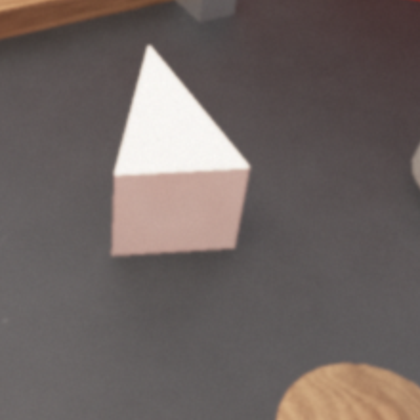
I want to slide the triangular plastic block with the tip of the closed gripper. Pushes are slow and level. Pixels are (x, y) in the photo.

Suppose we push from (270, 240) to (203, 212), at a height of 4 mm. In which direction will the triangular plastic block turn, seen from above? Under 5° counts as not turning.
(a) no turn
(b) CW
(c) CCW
b
